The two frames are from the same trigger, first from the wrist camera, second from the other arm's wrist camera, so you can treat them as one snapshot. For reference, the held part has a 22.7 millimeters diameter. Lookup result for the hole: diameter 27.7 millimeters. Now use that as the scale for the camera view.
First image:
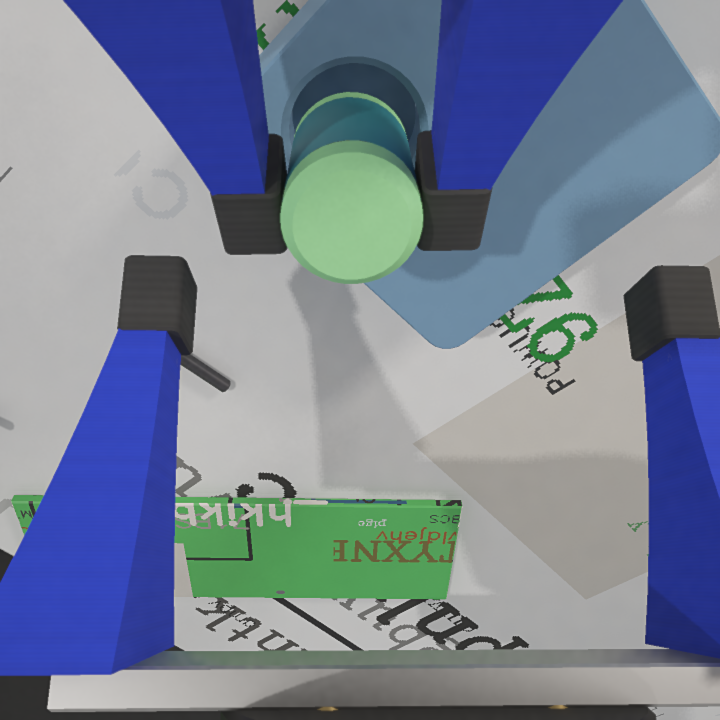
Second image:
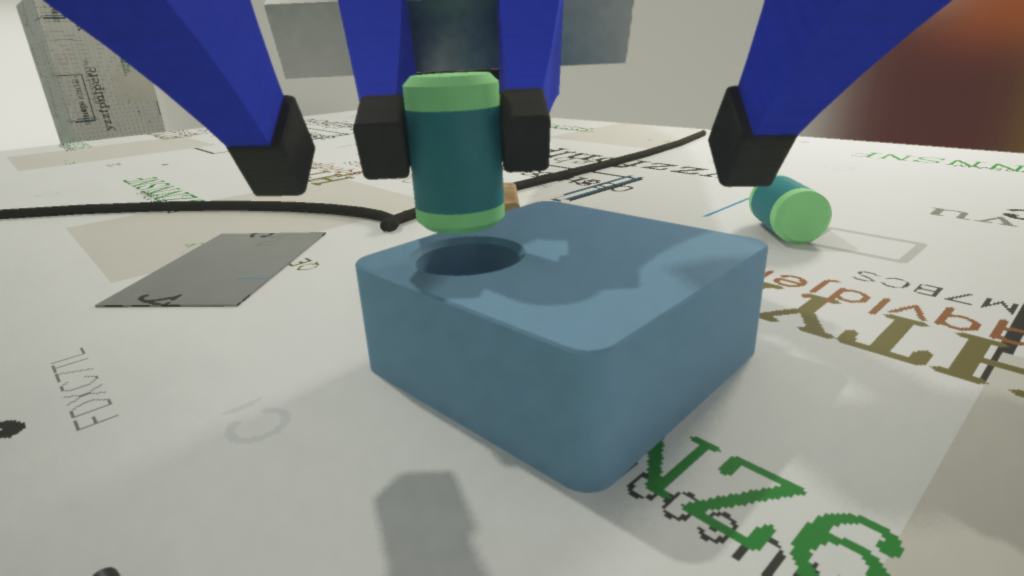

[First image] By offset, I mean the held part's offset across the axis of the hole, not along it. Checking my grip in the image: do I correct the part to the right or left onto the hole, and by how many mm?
Right, 1.0 mm

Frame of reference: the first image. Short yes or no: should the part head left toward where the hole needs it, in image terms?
No

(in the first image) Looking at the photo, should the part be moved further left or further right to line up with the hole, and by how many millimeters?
Further right, 1.0 mm
